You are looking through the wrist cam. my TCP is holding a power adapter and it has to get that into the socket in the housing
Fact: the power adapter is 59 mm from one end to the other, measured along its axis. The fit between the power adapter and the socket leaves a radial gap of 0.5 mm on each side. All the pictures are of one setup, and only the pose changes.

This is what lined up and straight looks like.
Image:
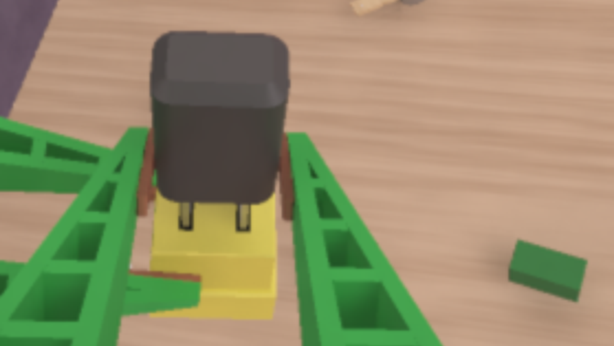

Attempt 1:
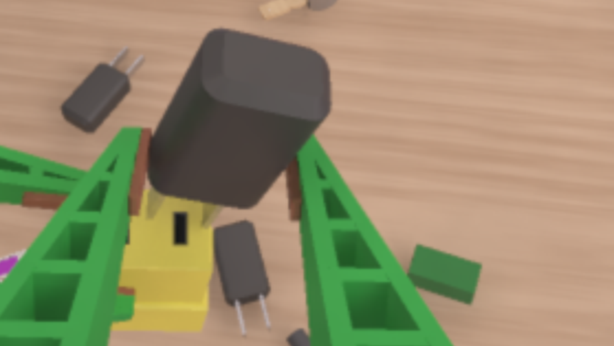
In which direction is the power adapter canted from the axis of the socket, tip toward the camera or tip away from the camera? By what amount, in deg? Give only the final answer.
toward, 1°
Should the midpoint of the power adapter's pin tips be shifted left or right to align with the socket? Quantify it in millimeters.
left, 4.9 mm
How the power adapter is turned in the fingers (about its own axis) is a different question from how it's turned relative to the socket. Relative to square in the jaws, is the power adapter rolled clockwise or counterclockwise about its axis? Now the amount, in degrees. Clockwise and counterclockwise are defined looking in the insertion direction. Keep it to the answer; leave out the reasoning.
0°
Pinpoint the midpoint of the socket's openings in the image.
[151, 227]
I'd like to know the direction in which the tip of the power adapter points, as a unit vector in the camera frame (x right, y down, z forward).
[-0.35, 0.58, 0.74]

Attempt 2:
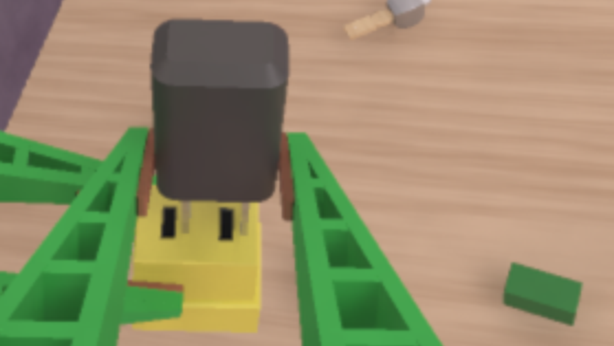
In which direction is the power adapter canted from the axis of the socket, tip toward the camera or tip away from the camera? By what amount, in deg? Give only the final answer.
toward, 4°
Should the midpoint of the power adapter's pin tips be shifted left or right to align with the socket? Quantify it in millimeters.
left, 3.8 mm
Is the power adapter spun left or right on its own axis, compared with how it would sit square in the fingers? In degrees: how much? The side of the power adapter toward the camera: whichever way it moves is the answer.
0°
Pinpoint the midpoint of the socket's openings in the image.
[197, 223]
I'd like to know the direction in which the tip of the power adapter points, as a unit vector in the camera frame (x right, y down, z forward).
[-0.05, 0.69, 0.72]

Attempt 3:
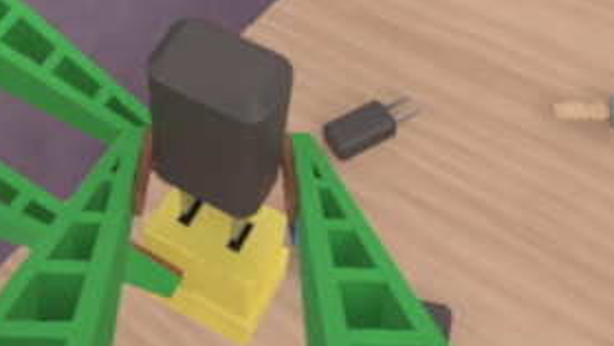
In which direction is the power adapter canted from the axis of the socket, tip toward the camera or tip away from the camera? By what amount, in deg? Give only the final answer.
0°
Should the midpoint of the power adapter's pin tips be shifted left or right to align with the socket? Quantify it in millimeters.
right, 0.2 mm
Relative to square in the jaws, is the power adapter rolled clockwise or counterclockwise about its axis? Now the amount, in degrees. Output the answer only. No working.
clockwise, 28°
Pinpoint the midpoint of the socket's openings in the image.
[215, 222]
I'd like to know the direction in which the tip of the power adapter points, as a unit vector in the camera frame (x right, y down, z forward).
[-0.05, 0.61, 0.79]

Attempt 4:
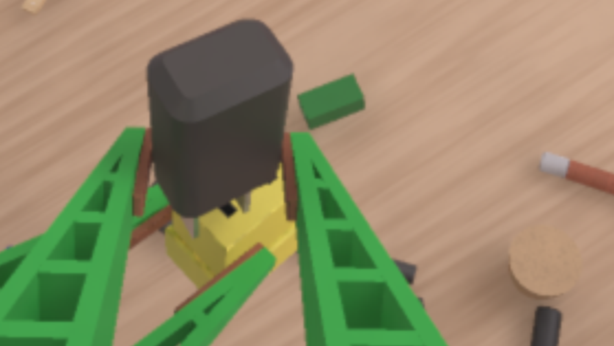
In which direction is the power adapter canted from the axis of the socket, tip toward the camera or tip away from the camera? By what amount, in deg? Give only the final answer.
0°
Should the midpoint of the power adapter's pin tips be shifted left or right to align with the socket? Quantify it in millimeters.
right, 5.8 mm
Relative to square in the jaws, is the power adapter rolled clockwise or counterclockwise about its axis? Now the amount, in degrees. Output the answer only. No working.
counterclockwise, 30°
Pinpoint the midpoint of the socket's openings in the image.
[242, 186]
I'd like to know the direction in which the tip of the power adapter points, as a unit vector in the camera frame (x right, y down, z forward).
[-0.05, 0.61, 0.79]

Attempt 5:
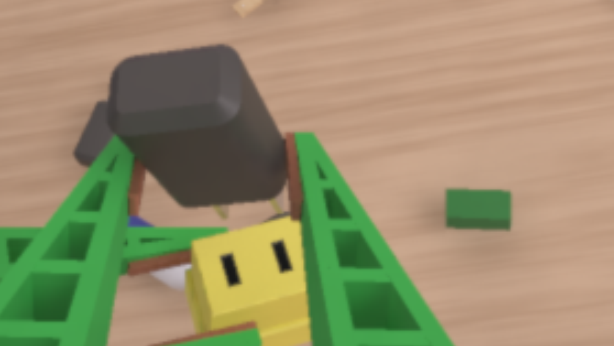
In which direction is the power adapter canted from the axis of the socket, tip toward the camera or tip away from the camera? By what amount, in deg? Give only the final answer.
away, 8°
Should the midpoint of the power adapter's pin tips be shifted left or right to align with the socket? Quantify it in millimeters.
right, 2.3 mm
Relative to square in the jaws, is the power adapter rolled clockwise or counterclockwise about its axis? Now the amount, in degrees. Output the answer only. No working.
counterclockwise, 1°
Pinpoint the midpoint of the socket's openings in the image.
[256, 262]
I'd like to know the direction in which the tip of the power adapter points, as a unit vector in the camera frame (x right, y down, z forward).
[0.24, 0.51, 0.83]

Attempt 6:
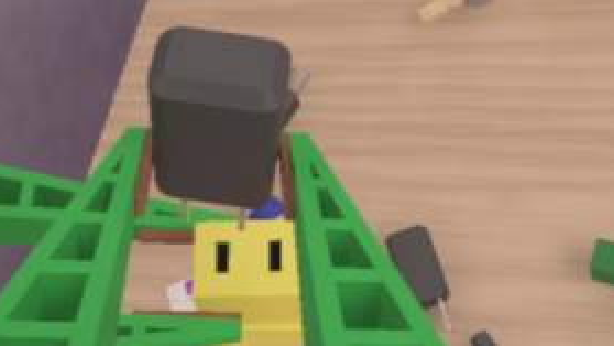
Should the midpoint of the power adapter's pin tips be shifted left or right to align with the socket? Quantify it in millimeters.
right, 5.2 mm
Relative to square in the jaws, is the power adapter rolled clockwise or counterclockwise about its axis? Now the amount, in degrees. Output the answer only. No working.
clockwise, 7°
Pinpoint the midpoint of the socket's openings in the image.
[248, 256]
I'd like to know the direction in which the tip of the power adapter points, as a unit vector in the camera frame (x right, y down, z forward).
[-0.05, 0.61, 0.79]
